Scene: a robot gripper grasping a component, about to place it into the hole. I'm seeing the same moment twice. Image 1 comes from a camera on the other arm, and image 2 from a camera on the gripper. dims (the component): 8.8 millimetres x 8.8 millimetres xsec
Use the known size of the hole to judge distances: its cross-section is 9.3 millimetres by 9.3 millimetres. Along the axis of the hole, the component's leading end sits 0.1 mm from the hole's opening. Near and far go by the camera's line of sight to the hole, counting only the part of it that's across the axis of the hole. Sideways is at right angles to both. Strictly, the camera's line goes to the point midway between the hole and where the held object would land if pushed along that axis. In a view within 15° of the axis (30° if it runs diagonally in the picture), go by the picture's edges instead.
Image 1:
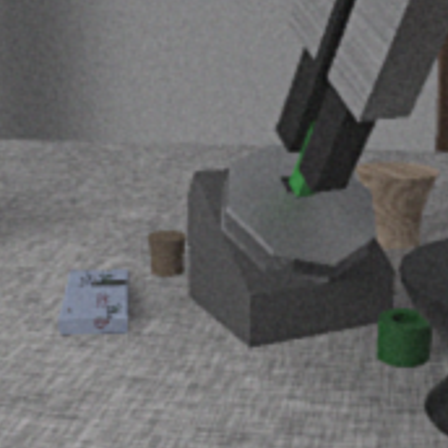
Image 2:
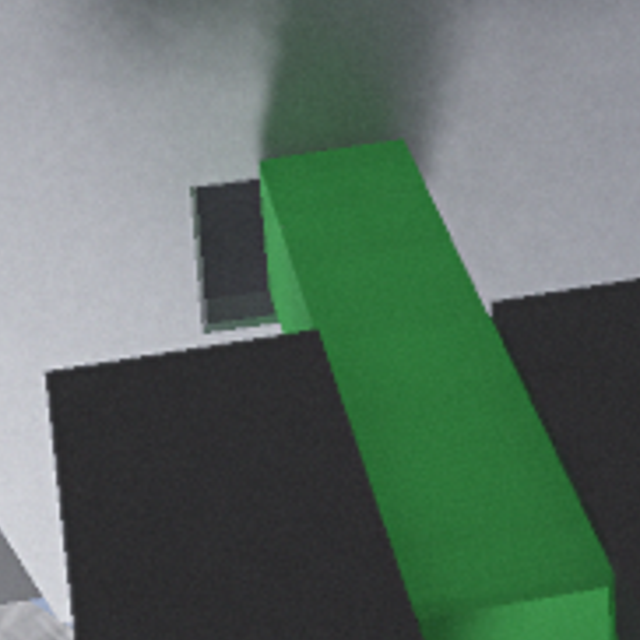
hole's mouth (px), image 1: (294, 184)
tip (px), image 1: (301, 189)
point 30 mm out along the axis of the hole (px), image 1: (315, 131)
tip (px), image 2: (335, 212)
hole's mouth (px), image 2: (278, 249)
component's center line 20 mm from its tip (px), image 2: (421, 435)
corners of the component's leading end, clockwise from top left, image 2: (256, 157), (402, 135), (412, 266), (268, 288)
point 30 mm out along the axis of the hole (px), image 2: (403, 632)
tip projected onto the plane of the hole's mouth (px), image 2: (334, 211)
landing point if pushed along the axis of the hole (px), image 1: (301, 189)

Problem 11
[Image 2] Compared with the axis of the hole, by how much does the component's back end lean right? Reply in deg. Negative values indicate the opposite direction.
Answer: 0.0

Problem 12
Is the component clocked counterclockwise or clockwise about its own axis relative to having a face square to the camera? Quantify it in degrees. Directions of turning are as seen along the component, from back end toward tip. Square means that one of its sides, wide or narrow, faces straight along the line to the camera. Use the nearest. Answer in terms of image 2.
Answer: 14.6 degrees clockwise

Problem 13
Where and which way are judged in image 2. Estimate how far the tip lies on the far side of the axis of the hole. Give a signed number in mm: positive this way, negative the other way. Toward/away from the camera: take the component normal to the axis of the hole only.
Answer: -1.1

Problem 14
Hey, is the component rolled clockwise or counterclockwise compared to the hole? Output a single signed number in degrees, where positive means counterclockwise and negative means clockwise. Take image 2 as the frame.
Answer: 1.0
